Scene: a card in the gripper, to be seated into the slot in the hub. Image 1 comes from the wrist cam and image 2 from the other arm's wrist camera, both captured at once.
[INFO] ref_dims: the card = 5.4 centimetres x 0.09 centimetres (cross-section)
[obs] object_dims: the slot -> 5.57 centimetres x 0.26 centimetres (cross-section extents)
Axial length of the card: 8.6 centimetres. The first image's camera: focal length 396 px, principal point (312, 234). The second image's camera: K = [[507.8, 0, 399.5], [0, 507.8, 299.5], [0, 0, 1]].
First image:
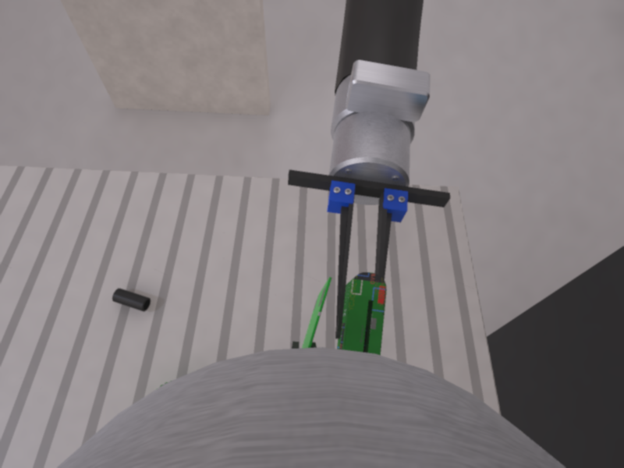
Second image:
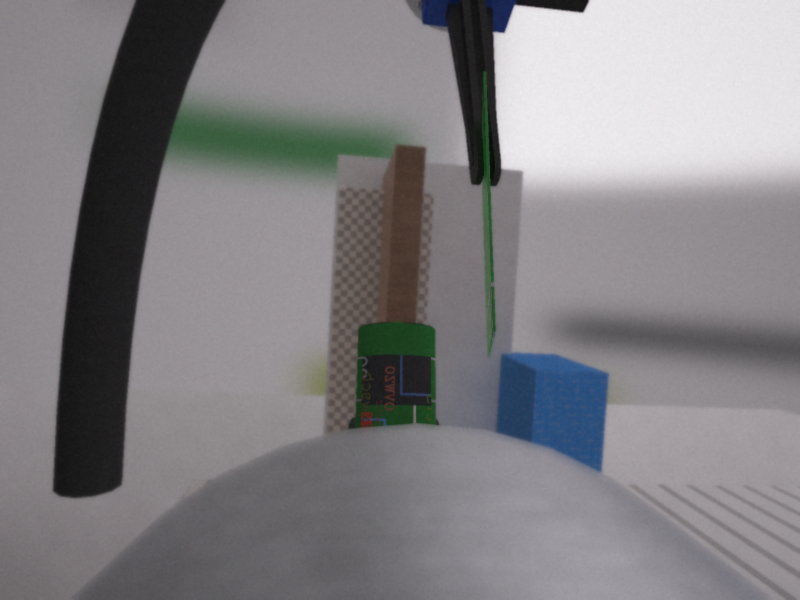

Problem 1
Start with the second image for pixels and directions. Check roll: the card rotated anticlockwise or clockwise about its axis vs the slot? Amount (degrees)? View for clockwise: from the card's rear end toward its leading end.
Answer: clockwise, 9 deg

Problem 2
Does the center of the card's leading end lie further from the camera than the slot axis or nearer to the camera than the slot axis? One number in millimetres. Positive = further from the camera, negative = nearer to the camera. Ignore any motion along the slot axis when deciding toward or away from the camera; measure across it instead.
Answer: 4.6

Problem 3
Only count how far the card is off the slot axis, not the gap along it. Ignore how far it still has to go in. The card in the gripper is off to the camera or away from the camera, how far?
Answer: Away from the camera, 4.6 mm.

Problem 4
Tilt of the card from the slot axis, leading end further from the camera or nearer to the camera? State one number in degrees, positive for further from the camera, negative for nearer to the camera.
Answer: 0

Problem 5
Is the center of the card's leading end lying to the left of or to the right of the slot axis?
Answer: right

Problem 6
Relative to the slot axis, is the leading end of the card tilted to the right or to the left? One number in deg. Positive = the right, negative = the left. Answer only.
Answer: 0

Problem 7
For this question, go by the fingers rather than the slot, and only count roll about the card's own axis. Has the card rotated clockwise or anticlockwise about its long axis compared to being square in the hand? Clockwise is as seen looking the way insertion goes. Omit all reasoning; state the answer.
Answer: clockwise
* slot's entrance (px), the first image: (365, 351)
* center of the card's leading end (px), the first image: (303, 344)
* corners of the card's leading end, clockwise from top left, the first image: (316, 298), (318, 299), (289, 392), (288, 392)
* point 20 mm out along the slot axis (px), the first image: (372, 353)
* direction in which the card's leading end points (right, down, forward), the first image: [-0.03, 0.23, 0.97]
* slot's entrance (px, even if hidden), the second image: (389, 348)
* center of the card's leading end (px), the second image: (491, 346)
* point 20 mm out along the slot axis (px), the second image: (390, 290)
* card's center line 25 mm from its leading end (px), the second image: (488, 275)
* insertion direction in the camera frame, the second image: [-0.01, 0.97, -0.25]
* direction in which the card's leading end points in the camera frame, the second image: [-0.01, 0.97, -0.25]
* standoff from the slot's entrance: 1.3 mm
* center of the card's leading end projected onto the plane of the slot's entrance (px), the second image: (491, 350)
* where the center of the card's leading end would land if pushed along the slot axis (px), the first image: (303, 344)

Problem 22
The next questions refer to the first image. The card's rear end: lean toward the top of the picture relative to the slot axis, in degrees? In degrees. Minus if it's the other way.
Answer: 0
